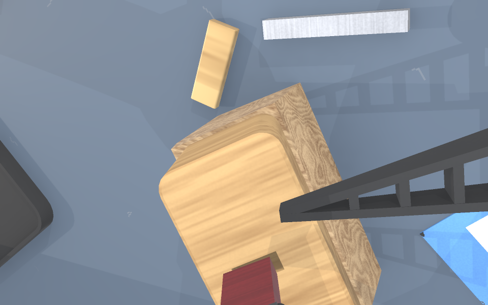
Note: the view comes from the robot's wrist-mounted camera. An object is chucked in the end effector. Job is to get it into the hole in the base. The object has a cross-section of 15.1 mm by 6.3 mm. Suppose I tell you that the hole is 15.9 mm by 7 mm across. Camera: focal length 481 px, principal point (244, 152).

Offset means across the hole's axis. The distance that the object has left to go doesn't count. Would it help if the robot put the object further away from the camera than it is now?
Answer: Yes
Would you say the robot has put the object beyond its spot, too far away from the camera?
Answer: No
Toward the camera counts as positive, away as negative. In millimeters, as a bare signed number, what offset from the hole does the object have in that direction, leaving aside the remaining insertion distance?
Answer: 3.6
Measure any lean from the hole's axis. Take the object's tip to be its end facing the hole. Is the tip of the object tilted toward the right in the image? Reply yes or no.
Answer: no
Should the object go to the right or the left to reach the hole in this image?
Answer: The right
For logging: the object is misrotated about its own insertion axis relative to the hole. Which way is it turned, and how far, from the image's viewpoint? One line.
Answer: clockwise 3 degrees
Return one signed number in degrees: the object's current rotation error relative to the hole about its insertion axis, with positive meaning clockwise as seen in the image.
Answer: 3
